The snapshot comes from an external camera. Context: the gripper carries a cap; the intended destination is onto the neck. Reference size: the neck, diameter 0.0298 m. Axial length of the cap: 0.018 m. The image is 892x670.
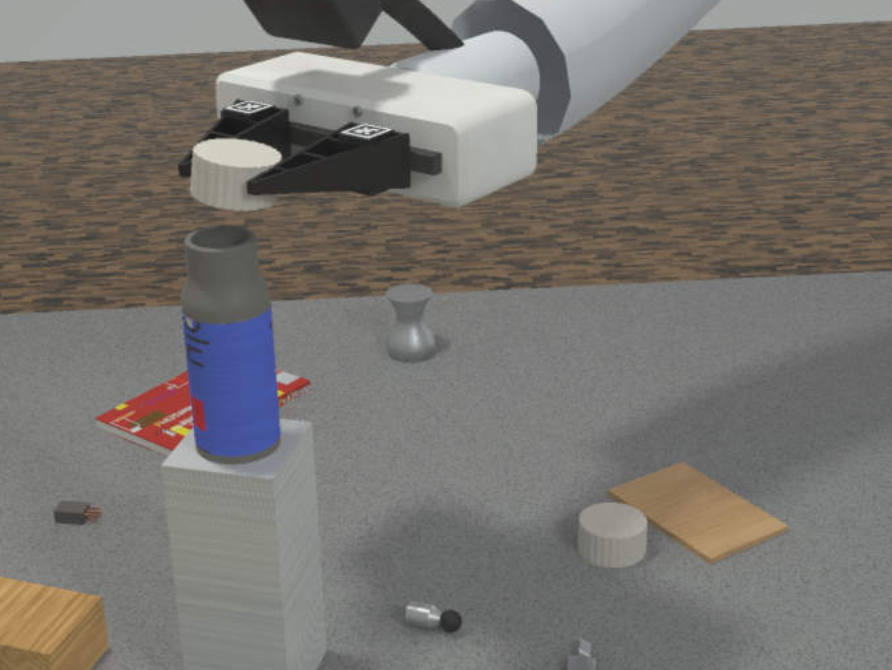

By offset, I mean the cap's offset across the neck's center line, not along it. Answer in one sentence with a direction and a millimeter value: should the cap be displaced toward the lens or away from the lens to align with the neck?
It should be displaced 3.3 mm toward the lens.

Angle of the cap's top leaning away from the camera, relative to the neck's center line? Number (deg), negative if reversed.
-1.4

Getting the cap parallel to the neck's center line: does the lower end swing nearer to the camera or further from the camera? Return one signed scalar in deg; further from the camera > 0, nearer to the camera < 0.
-1.4

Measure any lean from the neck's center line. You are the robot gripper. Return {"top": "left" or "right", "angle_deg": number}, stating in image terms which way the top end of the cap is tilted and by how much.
{"top": "right", "angle_deg": 9.0}
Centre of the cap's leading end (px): (234, 194)
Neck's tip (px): (220, 237)
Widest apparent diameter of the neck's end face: 69 px
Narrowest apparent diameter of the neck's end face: 24 px
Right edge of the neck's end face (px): (254, 234)
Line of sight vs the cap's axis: 70.1°
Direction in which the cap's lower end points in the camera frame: [-0.12, 0.91, 0.41]
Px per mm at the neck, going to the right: 2.4
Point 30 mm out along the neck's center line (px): (214, 168)
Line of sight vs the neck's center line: 69.5°
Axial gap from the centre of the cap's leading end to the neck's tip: 16.9 mm
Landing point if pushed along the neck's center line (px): (237, 233)
